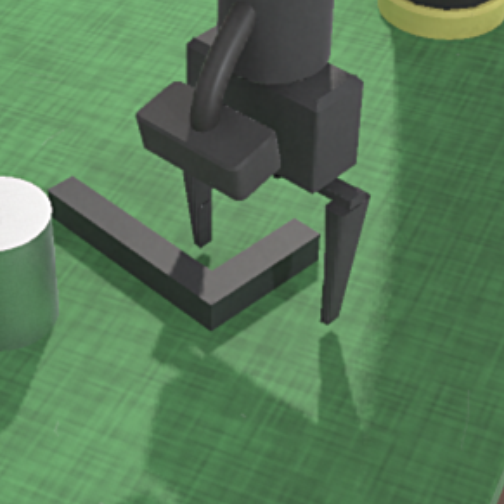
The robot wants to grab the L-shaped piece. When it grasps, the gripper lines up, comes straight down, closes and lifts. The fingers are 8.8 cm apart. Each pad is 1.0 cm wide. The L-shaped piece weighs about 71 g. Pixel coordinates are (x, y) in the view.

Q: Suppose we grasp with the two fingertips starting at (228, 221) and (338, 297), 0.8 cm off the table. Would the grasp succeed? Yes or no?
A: Yes
